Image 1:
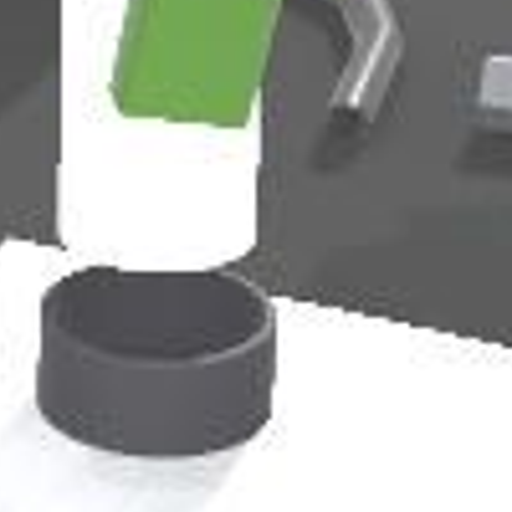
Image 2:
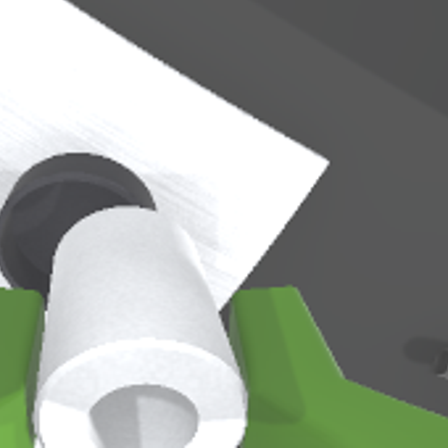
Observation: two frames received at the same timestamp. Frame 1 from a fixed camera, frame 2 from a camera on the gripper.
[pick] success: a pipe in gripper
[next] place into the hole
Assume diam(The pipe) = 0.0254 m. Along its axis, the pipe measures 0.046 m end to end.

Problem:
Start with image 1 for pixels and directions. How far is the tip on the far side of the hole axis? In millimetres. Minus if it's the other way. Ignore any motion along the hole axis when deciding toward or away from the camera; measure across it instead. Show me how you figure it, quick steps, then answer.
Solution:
Image 1: tip at (157, 233), hole at (158, 309)
Image 2: tip at (126, 270), hole at (75, 248)
Let g be the gap along the axis, d the offset away from image 1's camera, and s the offset to the right in image 1
s ≈ -0.6 mm
In image 1 it looks 9.9 mm out along the axis: 0.89 g + 0.45 d = 9.9
In image 2 it looks 9.4 mm across the axis (right is positive): 1.0 d - 0.01 s = 9.4
Solving: g = 6.4 mm, d = 9.4 mm
Answer: 9.4

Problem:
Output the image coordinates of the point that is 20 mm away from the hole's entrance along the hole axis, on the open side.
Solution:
(163, 168)

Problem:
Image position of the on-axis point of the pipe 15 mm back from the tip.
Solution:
(159, 125)

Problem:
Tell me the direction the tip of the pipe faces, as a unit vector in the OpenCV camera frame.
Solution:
[0.01, 0.94, 0.34]

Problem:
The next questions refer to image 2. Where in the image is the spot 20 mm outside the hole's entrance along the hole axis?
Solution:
(65, 298)

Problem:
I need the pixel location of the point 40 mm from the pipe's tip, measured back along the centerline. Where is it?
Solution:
(139, 400)

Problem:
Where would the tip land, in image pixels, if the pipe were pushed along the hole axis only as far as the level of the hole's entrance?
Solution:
(126, 256)

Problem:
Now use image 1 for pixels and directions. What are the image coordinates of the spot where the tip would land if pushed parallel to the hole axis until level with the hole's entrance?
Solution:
(155, 276)

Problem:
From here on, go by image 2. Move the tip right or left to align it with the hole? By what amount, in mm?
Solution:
Left, 9.4 mm
